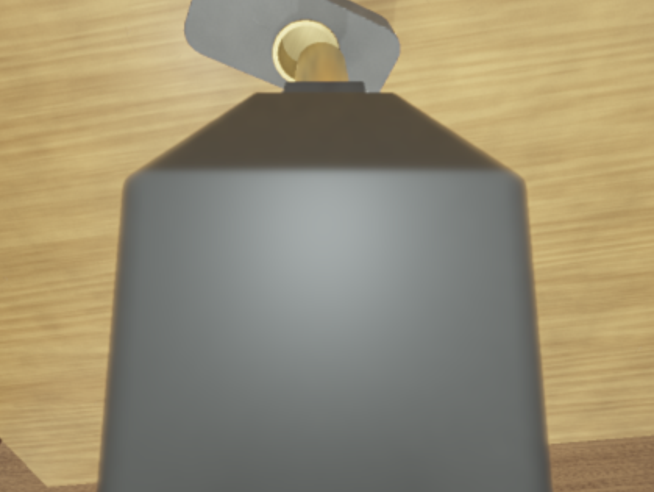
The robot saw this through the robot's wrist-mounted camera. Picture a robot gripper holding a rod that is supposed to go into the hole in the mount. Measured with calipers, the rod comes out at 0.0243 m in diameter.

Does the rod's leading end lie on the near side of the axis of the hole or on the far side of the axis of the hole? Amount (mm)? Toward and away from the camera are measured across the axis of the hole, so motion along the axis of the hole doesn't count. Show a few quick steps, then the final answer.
Leading end at (321, 66), hole at (306, 54)
Gap along the axis ≈ 7.7 mm
Pushed straight in, it lands at (321, 61)
Its miss has a component of 5.1 px to the far side
Scale that way ≈ 1.9 px/mm
Offset = 5.1 / 1.9 = 2.7 mm
Final answer: Far side, 2.7 mm
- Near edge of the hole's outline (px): (308, 25)
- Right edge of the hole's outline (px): (335, 57)
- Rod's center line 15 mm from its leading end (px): (321, 76)
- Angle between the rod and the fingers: 1 deg
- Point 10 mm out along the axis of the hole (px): (305, 61)
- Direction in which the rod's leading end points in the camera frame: [-0.02, -0.47, 0.88]
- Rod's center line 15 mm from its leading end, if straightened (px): (321, 76)
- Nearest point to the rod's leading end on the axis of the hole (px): (305, 59)
